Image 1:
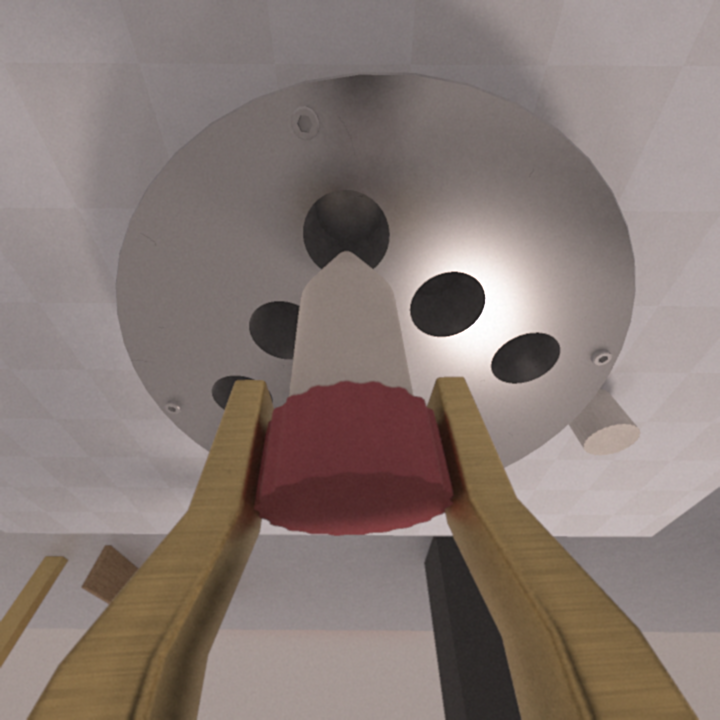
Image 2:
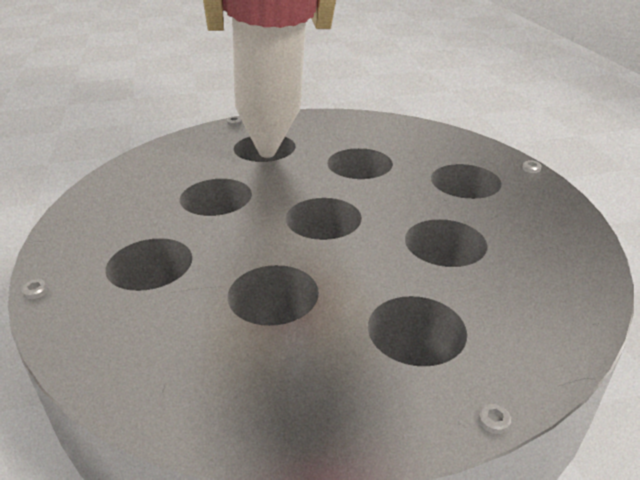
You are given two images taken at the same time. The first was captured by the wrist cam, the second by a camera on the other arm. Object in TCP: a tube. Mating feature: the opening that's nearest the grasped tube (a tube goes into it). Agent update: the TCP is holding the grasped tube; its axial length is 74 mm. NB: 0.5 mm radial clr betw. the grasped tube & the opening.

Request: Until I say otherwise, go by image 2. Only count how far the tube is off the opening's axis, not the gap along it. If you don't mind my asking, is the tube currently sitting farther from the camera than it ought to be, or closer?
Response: closer

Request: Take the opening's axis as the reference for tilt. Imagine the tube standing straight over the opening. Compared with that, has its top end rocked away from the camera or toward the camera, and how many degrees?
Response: Toward the camera, 9 degrees.
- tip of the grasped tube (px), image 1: [346, 260]
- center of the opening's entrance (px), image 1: [346, 237]
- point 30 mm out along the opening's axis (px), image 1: [341, 281]
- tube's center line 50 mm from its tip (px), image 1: [351, 389]
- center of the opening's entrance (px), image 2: [264, 147]
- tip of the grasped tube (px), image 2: [267, 153]
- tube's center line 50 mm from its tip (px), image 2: [268, 36]
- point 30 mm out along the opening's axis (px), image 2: [259, 77]
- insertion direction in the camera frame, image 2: [0.01, 0.81, 0.58]
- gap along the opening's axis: 0.7 mm
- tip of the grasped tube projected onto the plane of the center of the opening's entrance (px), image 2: [267, 154]
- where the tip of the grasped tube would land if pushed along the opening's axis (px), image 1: [346, 259]
